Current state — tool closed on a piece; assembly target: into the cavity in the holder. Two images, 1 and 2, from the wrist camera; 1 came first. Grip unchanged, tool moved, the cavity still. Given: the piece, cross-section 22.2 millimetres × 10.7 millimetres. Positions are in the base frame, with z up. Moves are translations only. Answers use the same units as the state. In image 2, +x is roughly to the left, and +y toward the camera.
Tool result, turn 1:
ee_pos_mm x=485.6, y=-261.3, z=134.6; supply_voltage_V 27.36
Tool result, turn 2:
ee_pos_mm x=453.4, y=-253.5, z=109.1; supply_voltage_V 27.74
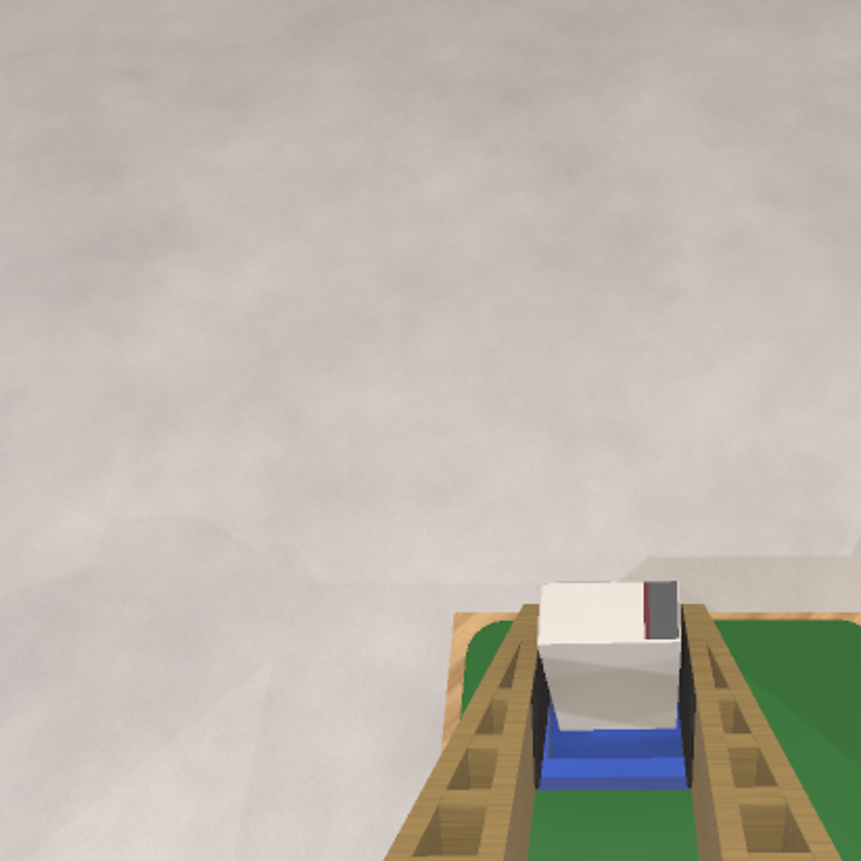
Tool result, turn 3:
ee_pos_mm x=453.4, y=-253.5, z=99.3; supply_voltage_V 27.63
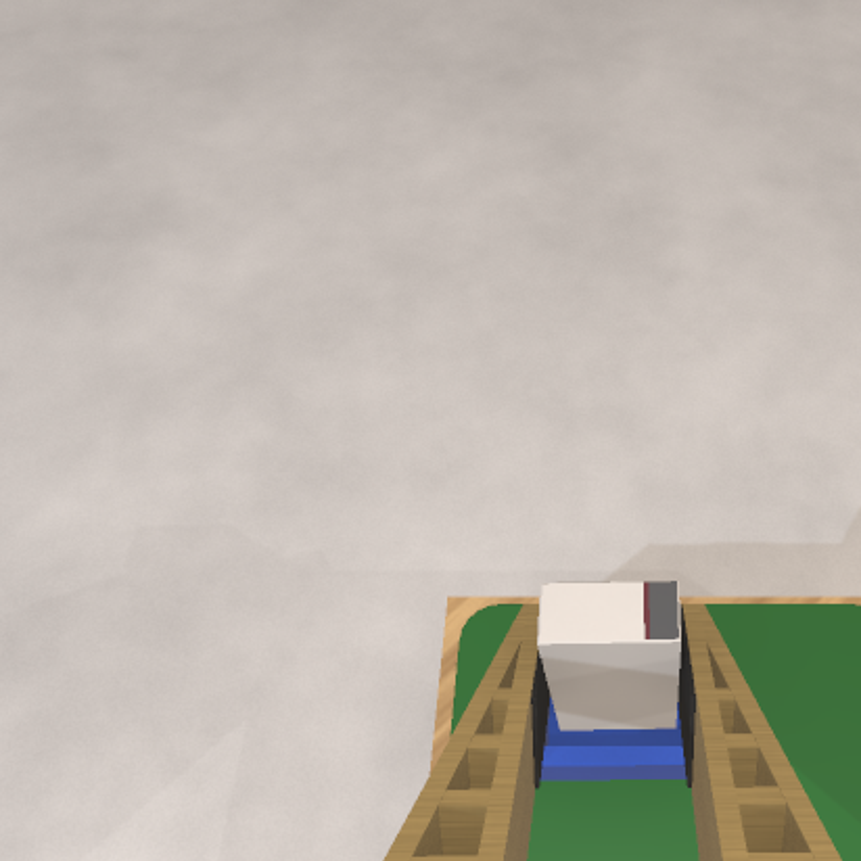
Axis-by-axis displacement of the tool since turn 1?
x=-32.2, y=7.8, z=-35.3
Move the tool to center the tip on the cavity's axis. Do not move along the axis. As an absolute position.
x=453.6, y=-253.8, z=99.3
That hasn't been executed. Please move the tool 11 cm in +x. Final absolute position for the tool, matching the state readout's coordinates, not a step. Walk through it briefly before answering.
Now at x=453.4, y=-253.5, z=99.3
Move by x=110.0, y=0.0, z=0.0
x: 453.4 + 110.0 = 563.4
y: -253.5 + 0.0 = -253.5
z: 99.3 + 0.0 = 99.3
So: x=563.4, y=-253.5, z=99.3
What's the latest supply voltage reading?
27.63 V
